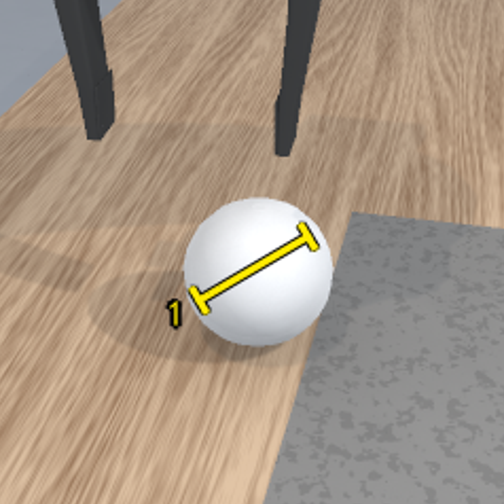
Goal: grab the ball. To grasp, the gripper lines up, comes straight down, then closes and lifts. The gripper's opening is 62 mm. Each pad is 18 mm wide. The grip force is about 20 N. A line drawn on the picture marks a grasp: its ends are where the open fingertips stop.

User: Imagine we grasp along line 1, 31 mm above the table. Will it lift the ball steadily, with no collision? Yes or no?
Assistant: Yes
